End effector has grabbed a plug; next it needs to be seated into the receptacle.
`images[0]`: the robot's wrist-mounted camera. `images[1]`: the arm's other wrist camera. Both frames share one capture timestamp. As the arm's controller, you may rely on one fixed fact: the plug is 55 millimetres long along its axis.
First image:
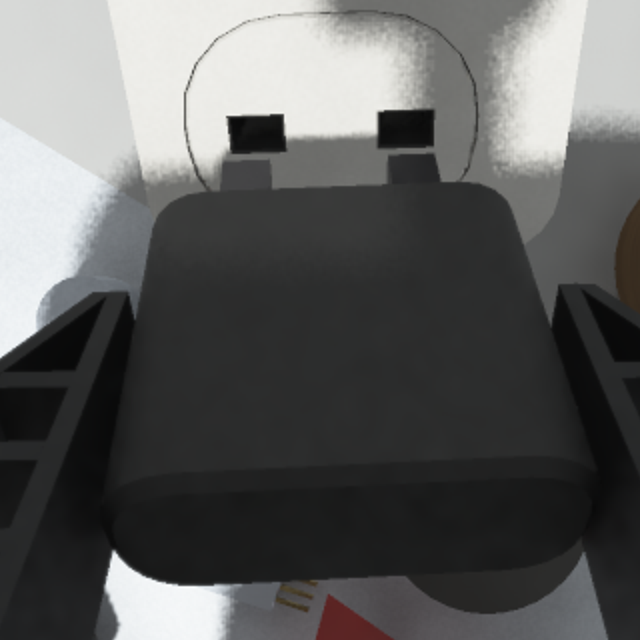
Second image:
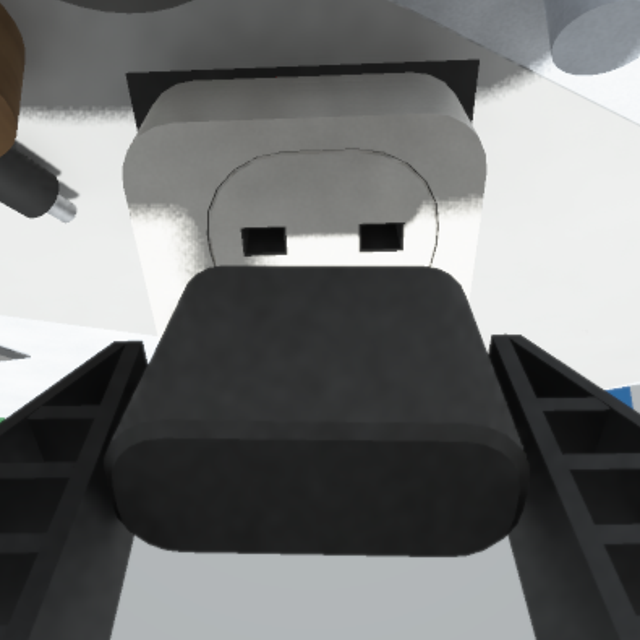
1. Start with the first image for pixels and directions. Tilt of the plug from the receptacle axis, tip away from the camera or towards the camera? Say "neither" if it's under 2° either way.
towards

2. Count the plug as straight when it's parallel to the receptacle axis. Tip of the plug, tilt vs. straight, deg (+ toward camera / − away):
8°

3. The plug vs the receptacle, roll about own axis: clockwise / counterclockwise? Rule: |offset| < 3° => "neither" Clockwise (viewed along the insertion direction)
neither

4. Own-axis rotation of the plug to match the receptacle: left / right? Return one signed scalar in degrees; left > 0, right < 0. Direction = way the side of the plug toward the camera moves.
1

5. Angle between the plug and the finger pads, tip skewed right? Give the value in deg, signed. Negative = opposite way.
-2

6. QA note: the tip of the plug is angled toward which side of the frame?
Left

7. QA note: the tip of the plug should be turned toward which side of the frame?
Right

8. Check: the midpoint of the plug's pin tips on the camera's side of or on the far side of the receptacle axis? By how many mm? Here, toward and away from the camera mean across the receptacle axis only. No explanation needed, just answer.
camera's side, 0.3 mm

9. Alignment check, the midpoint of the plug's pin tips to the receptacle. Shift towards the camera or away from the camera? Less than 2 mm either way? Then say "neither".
neither
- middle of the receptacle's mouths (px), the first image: (331, 131)
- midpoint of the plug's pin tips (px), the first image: (329, 167)
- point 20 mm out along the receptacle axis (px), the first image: (330, 198)
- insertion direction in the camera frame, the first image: [-0.01, -0.59, 0.81]
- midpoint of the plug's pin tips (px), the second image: (325, 275)
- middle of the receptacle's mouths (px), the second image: (322, 239)
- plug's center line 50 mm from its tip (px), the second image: (315, 468)
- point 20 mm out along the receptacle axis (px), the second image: (325, 300)
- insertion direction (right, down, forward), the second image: [-0.01, -0.63, 0.78]
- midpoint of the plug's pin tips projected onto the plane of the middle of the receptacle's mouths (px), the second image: (324, 240)
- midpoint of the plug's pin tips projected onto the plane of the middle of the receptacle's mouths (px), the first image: (329, 130)

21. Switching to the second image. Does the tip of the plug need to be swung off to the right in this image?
No.

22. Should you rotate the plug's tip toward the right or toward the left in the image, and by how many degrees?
Toward the left, 2°
